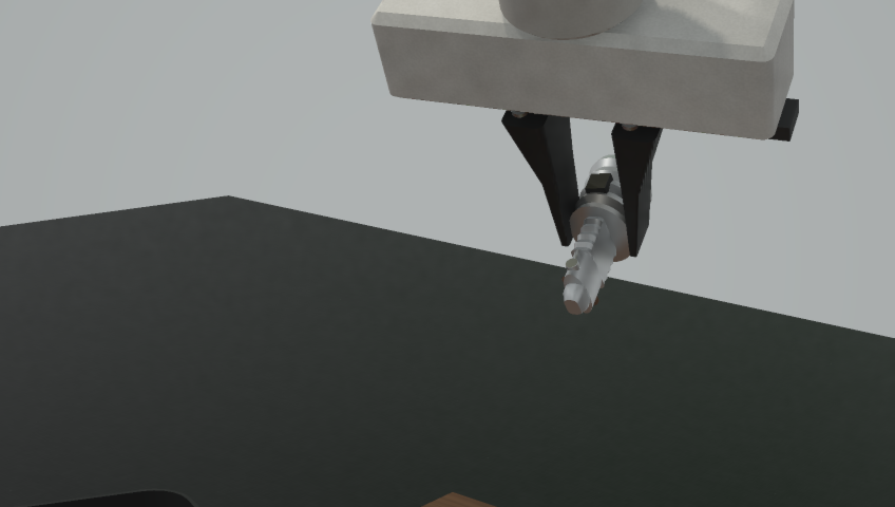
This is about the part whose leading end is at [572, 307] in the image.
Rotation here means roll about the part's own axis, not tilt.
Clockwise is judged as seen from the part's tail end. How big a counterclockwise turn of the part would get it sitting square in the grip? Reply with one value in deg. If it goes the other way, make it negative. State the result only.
11
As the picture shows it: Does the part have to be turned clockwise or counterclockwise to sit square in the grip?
clockwise
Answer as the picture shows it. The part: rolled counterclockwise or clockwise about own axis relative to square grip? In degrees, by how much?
counterclockwise, 11°
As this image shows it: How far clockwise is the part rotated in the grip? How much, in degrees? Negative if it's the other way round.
-11
